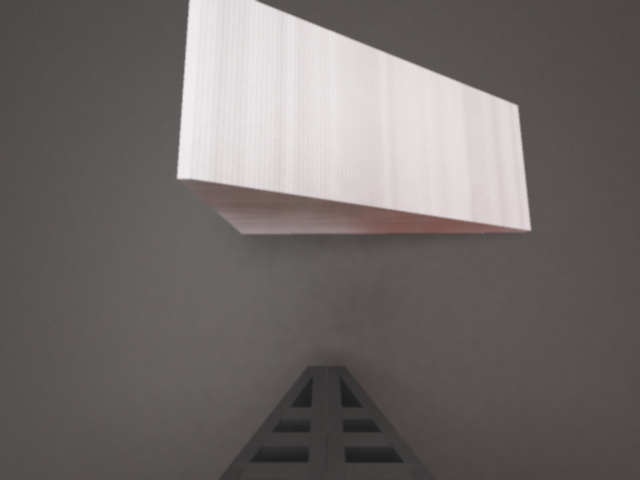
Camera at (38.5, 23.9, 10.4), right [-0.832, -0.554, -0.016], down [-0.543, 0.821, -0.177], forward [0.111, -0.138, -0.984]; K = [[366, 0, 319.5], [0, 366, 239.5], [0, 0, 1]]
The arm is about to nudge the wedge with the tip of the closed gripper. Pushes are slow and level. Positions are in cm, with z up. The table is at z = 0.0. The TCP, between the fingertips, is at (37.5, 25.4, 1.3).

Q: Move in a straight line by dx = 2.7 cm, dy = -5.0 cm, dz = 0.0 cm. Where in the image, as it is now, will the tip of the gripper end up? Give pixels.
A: (344, 153)

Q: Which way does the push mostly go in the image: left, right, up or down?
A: up

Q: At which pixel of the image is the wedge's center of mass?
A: (342, 148)

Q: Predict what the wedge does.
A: It slides along with almost no turn.

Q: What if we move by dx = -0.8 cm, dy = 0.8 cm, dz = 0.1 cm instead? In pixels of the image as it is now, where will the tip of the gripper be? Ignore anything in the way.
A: (336, 432)
